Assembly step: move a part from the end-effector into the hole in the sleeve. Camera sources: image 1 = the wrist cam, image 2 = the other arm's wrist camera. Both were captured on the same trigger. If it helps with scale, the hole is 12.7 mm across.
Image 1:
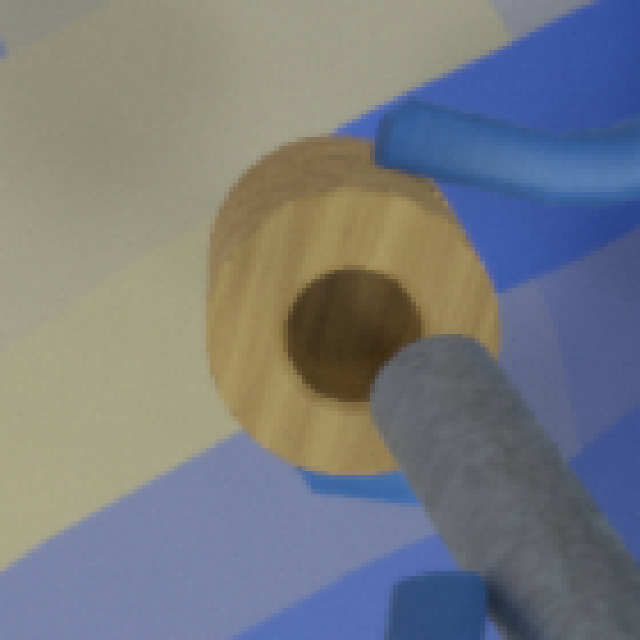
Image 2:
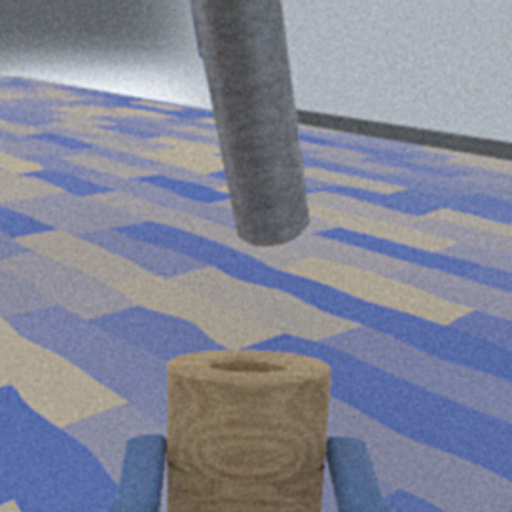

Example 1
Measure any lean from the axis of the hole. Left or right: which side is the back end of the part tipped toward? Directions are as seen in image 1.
Right

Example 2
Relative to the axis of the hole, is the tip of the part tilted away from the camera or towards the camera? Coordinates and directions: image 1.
Towards
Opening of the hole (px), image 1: [355, 338]
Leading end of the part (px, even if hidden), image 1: [428, 383]
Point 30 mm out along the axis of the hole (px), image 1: [381, 446]
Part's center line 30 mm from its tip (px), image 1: [584, 625]
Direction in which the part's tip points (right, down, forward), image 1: [-0.39, -0.65, 0.65]
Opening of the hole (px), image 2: [248, 363]
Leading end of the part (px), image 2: [274, 234]
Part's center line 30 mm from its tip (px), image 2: [236, 4]
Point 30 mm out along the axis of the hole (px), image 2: [255, 166]
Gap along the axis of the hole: 2.03 cm
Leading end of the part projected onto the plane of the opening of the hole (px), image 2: [268, 368]
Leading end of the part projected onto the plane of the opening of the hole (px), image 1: [405, 317]

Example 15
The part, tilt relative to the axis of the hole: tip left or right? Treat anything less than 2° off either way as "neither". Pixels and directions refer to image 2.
Right

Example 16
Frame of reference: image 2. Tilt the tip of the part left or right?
Left
